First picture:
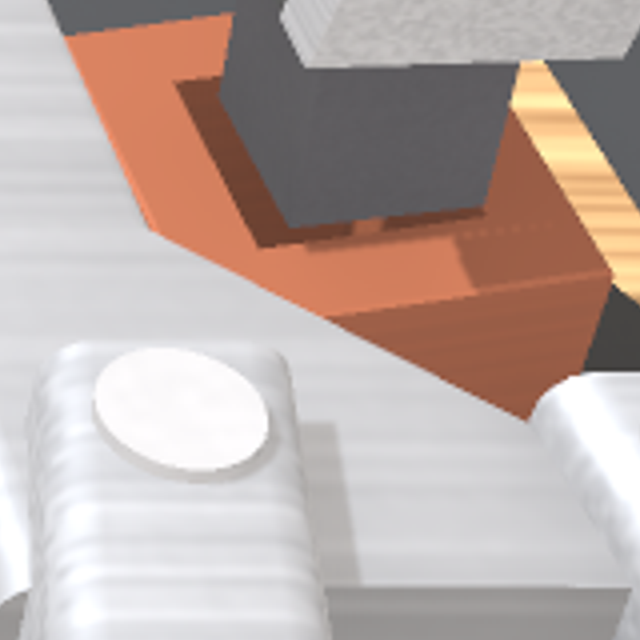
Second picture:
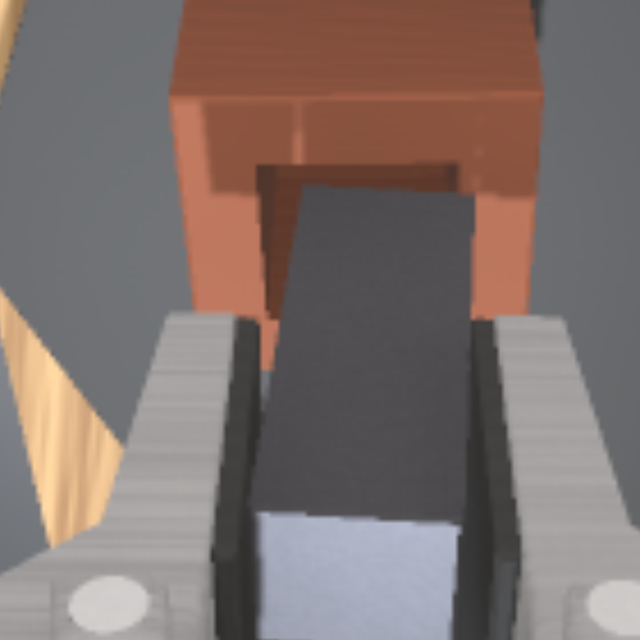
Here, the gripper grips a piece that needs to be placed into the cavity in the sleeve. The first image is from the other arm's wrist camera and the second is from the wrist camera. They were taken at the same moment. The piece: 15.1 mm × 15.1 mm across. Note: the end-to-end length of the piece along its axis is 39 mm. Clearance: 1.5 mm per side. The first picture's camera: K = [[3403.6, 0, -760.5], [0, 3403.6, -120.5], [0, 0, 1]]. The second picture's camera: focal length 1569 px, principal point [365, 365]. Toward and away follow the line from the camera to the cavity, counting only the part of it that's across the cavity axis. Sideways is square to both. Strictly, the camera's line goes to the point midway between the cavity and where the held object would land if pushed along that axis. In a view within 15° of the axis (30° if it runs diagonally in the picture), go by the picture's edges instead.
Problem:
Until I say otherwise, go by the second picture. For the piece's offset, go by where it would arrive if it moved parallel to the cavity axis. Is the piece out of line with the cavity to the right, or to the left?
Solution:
right
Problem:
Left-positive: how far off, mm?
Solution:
-2.5 mm
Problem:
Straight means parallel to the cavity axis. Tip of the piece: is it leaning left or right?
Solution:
Right.
